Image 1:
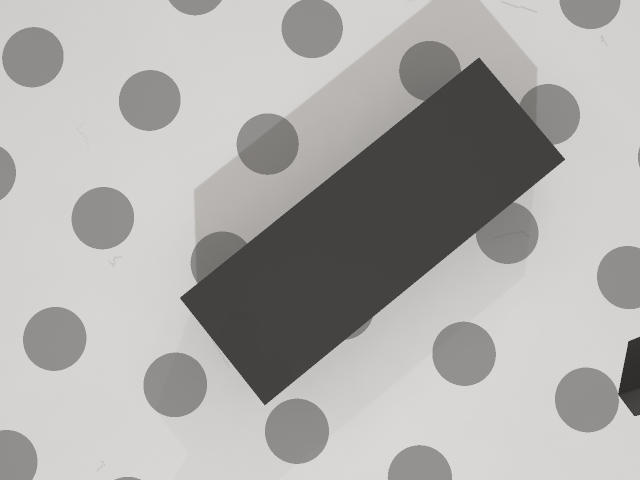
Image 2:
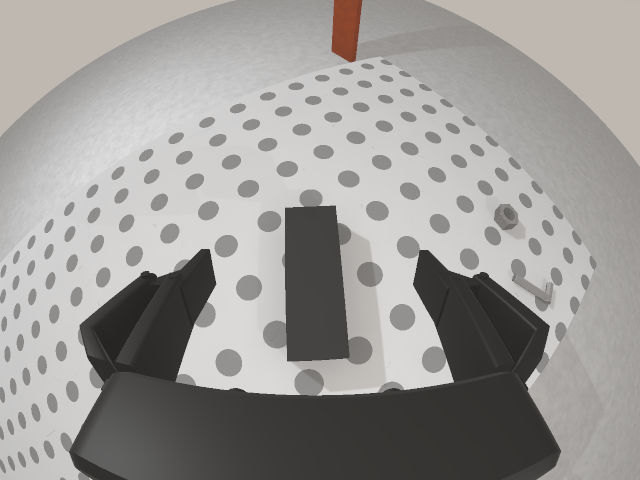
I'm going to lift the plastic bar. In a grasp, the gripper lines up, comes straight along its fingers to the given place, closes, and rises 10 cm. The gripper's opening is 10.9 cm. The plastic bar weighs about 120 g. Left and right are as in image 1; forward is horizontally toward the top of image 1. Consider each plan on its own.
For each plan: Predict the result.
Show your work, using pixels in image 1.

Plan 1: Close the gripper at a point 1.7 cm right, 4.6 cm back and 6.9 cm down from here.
Open fingertips: (366, 202) and (565, 473)
Their height above the table: 1.9 cm
Way in: a finger hits the plastic bar at (419, 144).
Answer: A finger hits the plastic bar on the way in.

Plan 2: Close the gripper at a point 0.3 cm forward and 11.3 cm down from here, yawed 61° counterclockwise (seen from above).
Open fingertips: (262, 222) and (525, 188)
Their height above the table: -2.5 cm
Way in: a finger hits the table at (227, 96).
Answer: A finger hits the table on the way in.

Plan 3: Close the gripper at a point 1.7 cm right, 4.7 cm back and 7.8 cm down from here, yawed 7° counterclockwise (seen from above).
Open fingertips: (350, 221) and (568, 457)
Their height above the table: 1.0 cm
Way in: a finger hits the plastic bar at (419, 134).
Answer: A finger hits the plastic bar on the way in.

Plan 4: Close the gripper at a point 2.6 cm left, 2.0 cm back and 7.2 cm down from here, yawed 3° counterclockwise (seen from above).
Open fingertips: (232, 136) and (438, 386)
Their height above the table: 1.6 cm
Way in: clear.
The fingers overlap it by 2.8 cm from their tips.
Width at the pads: 4.3 cm
Once gripped, the pads press on it head-on.
Weight: about 120 g
Center of mass: (370, 231)
The pads can hold that.
Answer: It's held firmly, and lifts cleanly.

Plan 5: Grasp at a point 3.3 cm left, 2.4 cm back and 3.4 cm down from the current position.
Open fingertips: (195, 107) and (433, 436)
Their height above the table: 5.4 cm
Way in: clear.
Between the pads: nothing. They close 2.6 cm to the side of it.
Answer: The fingers miss it, and close on air.
